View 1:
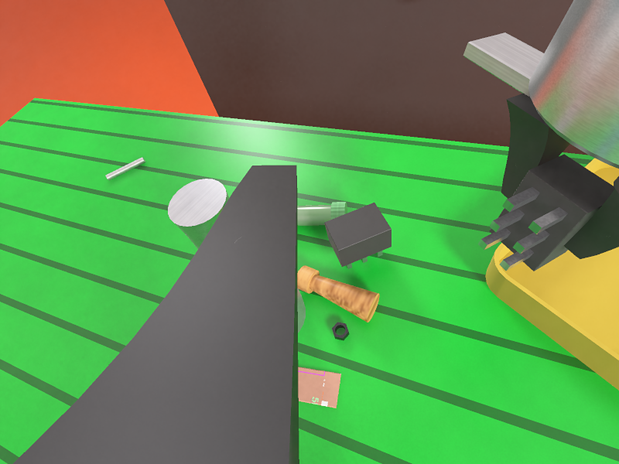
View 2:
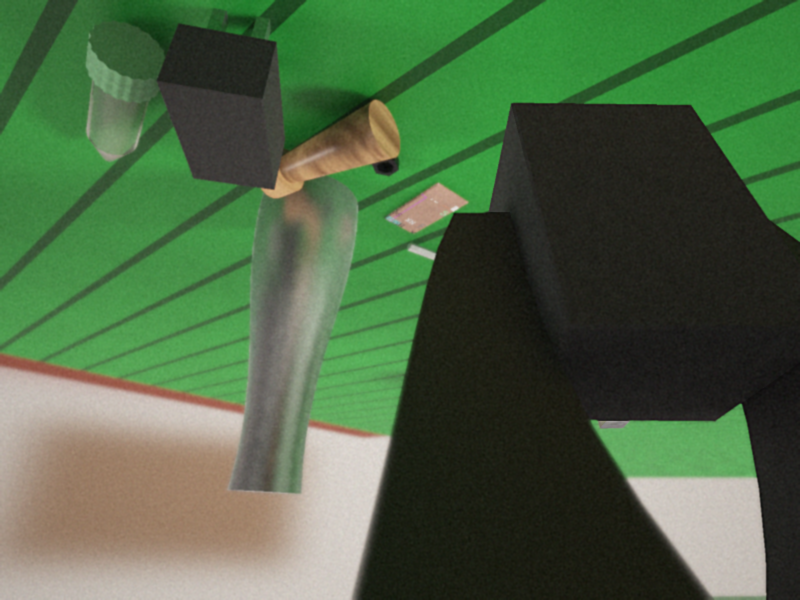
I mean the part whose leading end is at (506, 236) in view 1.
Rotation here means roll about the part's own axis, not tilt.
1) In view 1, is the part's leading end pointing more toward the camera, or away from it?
toward

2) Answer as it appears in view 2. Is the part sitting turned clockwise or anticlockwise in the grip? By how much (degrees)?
2° clockwise
